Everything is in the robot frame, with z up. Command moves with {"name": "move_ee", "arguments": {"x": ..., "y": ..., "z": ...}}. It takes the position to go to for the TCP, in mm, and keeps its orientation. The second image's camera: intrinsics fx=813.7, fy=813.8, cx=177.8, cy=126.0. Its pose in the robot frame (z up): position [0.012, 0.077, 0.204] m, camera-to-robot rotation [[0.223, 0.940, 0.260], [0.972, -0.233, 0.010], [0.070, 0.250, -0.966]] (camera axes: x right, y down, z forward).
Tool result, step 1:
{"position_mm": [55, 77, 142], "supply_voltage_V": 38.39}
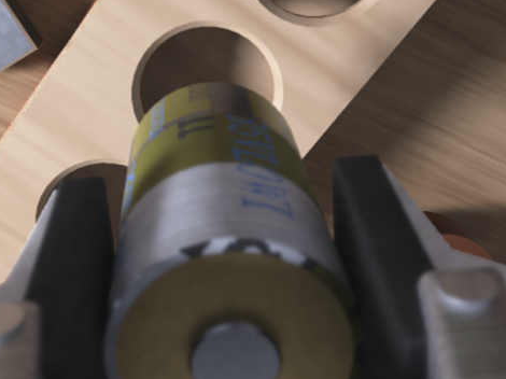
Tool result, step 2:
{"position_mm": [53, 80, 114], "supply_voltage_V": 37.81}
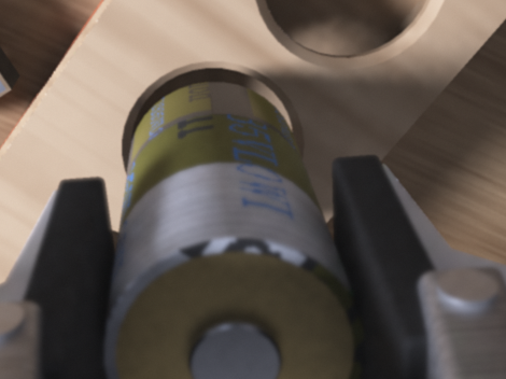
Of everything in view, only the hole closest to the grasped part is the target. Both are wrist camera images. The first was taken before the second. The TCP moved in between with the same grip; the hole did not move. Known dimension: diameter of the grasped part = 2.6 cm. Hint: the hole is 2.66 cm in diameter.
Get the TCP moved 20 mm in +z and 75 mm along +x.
{"name": "move_ee", "arguments": {"x": 128, "y": 80, "z": 134}}

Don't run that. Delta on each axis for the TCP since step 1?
[-2, 3, -28]

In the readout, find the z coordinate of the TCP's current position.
114

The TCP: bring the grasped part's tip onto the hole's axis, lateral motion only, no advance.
{"name": "move_ee", "arguments": {"x": 53, "y": 80, "z": 114}}
